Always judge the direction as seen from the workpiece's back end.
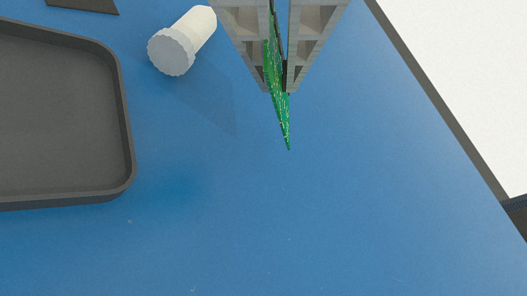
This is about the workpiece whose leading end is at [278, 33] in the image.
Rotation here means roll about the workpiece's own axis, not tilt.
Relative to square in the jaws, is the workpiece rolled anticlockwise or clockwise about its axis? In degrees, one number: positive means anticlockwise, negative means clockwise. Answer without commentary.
7.6
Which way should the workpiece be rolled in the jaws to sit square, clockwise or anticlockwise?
Clockwise
